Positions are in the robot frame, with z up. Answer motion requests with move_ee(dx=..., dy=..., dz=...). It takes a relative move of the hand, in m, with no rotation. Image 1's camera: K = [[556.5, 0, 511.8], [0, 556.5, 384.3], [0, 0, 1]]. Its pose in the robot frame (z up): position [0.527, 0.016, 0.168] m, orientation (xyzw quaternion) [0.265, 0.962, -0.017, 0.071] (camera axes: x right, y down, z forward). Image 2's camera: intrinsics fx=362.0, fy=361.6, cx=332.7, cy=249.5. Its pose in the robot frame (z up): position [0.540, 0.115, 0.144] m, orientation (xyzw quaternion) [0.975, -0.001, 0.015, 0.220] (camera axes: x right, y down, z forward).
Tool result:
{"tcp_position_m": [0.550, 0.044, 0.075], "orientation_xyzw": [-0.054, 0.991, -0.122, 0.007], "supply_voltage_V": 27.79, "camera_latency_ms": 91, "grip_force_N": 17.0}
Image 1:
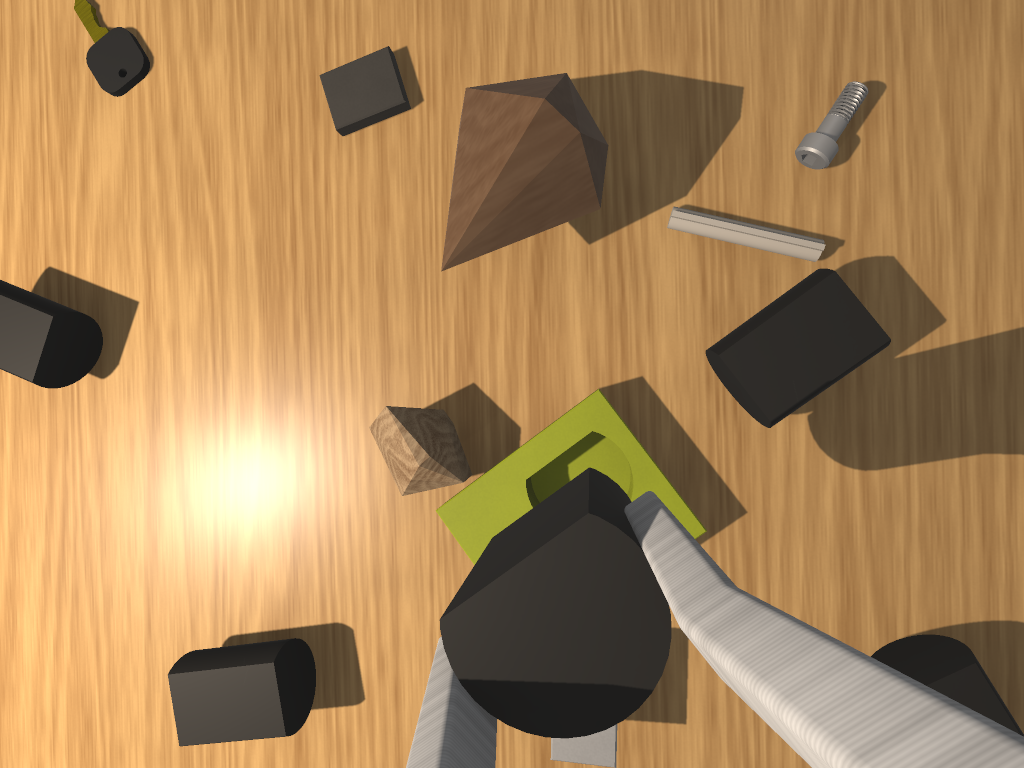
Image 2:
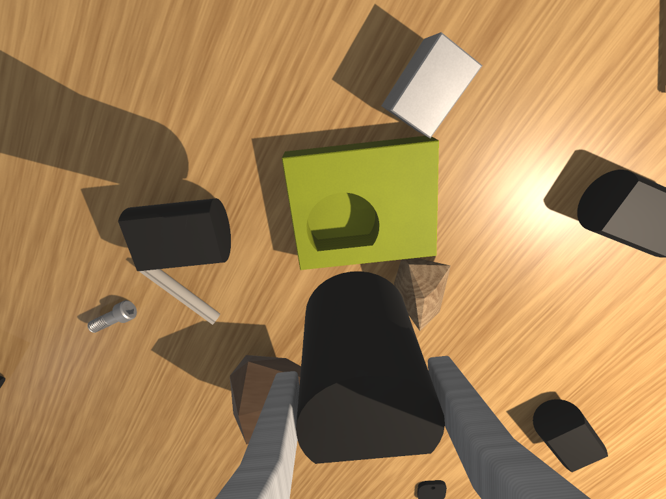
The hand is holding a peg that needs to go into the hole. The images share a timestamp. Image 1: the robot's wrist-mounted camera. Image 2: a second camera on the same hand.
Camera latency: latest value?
91 ms
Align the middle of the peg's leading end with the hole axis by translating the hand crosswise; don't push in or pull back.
move_ee(dx=0.000, dy=0.001, dz=0.000)
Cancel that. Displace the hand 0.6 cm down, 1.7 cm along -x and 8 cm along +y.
move_ee(dx=-0.017, dy=0.080, dz=-0.006)
